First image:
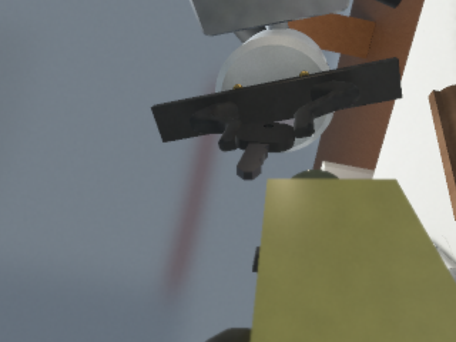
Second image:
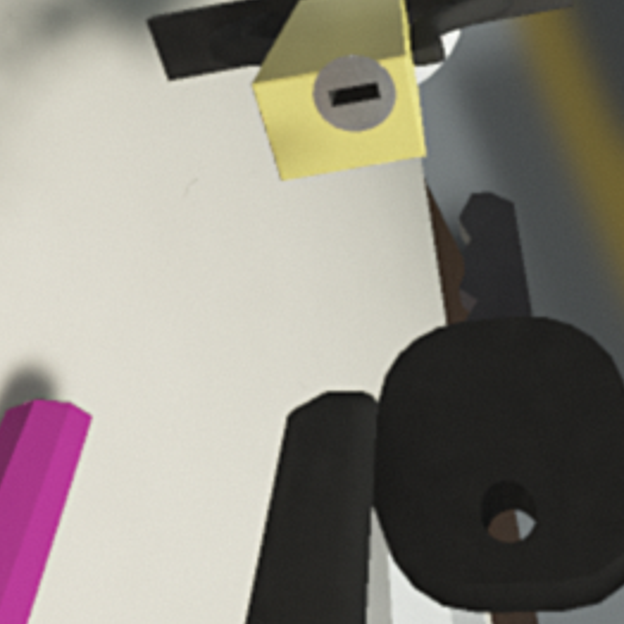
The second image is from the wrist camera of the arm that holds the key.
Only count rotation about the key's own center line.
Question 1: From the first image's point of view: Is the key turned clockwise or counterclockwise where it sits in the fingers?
clockwise
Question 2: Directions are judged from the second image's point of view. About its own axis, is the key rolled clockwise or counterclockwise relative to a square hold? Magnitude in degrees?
13° counterclockwise
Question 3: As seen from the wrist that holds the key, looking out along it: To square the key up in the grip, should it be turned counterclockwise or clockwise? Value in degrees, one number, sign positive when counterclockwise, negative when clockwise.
-13
